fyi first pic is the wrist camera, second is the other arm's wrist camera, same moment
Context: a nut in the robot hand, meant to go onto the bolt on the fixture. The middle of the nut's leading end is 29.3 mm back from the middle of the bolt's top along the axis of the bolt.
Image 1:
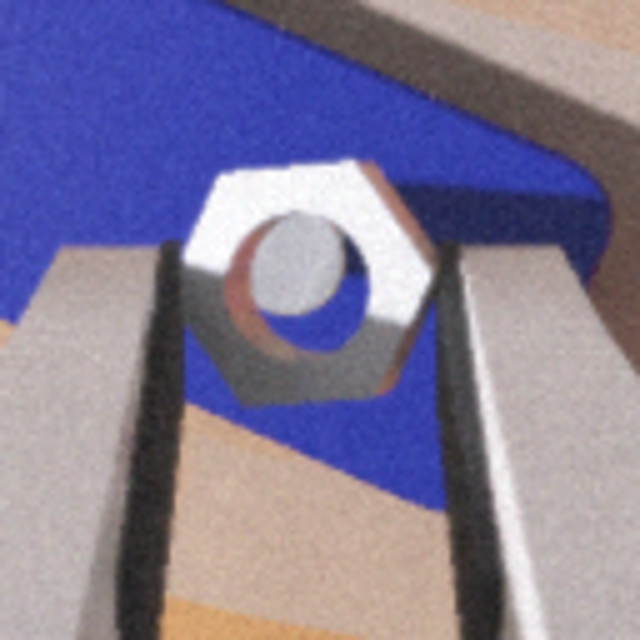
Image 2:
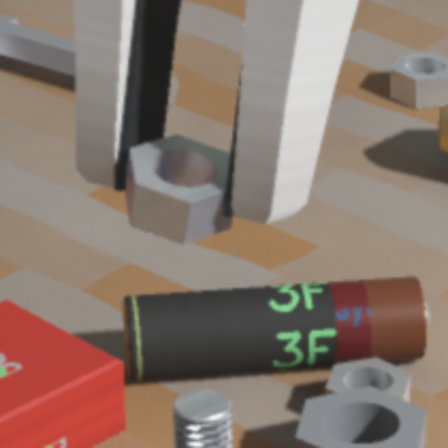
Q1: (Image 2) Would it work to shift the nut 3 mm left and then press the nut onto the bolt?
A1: Not yet. That move goes the wrong way. Tilt the nut's tail end 8° left and 8° away from the camera, pivoting on its leading end. Shift the nut 3 mm right. Then guide it straight on.

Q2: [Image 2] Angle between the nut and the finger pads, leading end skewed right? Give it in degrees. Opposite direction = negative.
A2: -11
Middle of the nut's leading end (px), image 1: [321, 280]
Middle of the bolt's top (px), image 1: [288, 259]
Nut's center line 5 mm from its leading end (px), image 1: [304, 284]
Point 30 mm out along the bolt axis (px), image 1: [284, 310]
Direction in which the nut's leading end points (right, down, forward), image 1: [0.20, 0.02, 0.98]
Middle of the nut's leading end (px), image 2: [177, 211]
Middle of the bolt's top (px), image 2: [202, 403]
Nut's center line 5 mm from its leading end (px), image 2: [181, 179]
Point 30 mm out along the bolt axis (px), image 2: [197, 204]
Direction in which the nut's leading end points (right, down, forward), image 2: [-0.20, 0.76, 0.61]
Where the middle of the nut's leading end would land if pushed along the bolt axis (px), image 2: [182, 405]
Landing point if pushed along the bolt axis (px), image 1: [319, 235]

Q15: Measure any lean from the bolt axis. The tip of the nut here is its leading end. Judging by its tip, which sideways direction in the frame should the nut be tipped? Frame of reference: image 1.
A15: Left

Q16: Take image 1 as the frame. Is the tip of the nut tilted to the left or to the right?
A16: The tip is tilted to the right.
